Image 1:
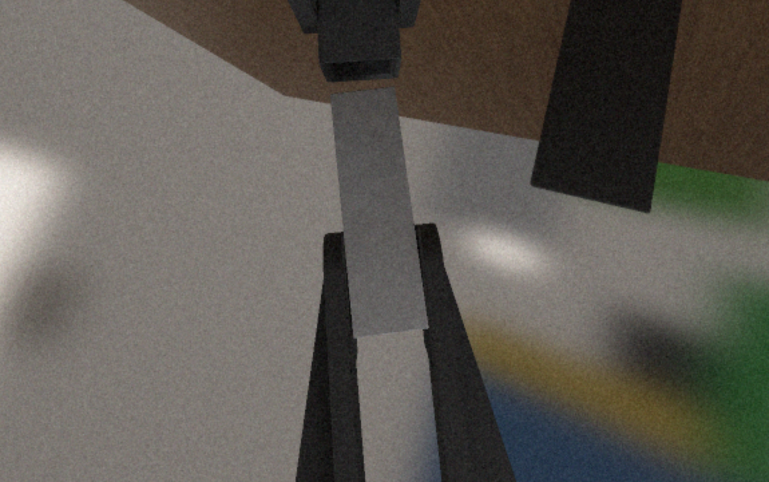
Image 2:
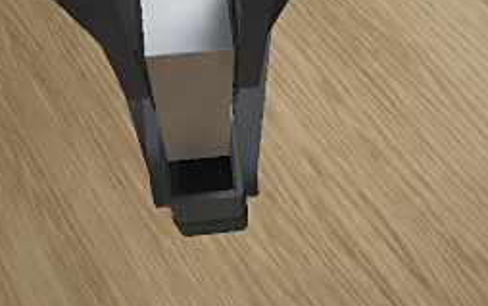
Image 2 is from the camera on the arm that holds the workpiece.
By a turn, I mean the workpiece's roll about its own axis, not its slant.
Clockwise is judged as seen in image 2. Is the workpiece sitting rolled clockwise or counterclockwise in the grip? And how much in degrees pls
0 degrees
